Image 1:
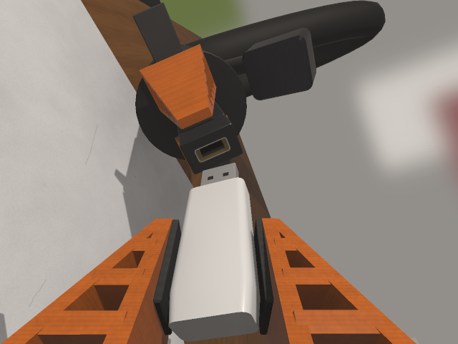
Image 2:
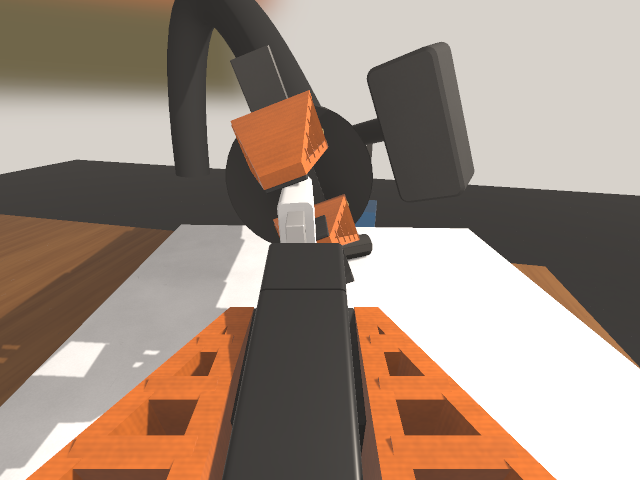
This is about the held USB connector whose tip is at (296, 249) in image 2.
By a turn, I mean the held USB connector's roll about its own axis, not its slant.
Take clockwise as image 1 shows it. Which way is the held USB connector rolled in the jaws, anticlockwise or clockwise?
anticlockwise
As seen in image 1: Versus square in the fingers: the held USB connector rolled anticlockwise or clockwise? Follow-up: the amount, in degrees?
anticlockwise, 17°
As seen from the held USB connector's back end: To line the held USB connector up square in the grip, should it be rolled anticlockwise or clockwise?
clockwise
